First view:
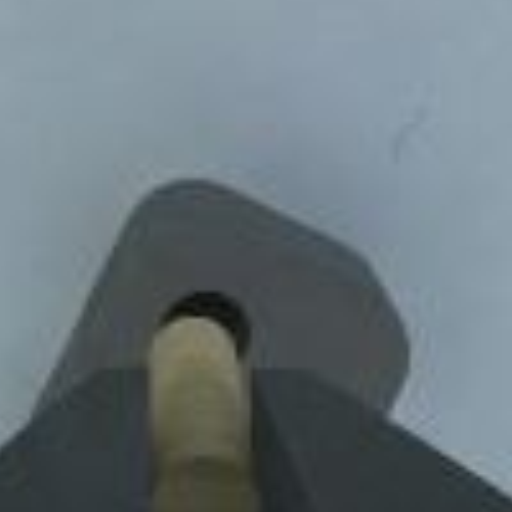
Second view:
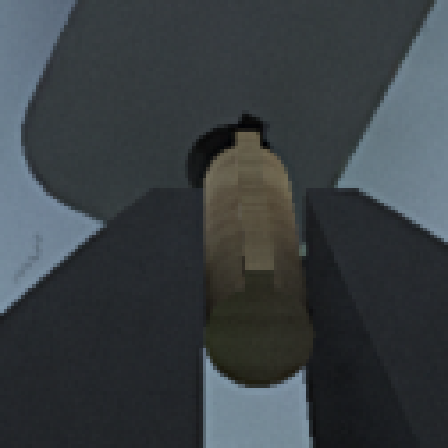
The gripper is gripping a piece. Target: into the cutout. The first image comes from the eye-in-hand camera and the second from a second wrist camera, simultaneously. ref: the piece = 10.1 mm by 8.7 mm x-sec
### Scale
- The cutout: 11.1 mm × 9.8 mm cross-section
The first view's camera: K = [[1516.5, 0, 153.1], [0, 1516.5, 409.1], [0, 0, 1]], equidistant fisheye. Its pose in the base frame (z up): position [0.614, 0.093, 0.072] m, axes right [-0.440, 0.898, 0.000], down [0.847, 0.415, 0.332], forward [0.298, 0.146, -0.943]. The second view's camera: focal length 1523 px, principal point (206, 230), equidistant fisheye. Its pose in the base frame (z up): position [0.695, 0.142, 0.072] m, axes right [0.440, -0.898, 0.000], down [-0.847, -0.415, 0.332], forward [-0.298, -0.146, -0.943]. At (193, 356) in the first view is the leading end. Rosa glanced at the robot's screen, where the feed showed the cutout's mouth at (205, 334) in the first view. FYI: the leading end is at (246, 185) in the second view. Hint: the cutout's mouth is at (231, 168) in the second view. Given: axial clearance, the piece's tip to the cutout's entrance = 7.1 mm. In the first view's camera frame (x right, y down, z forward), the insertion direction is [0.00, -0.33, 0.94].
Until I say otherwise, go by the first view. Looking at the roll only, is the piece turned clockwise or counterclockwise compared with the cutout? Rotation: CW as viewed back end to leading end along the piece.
Counterclockwise
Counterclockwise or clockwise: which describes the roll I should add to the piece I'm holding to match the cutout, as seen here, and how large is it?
Clockwise, 26.1°.
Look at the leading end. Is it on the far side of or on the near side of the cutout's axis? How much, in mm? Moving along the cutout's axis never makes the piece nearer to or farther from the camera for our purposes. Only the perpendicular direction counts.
0 mm
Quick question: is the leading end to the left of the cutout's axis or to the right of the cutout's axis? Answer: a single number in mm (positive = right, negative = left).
-2
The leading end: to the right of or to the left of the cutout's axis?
Left
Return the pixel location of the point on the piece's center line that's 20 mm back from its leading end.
(198, 422)
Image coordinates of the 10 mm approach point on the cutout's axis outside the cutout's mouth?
(208, 362)
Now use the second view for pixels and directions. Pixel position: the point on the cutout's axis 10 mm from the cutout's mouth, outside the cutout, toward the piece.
(232, 197)
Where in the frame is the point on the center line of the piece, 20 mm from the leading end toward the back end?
(252, 252)
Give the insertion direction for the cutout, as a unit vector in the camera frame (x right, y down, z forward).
[0.00, -0.33, 0.94]
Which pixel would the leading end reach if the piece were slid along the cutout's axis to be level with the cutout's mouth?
(245, 165)
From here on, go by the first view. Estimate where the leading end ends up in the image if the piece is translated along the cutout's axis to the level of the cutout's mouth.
(191, 337)
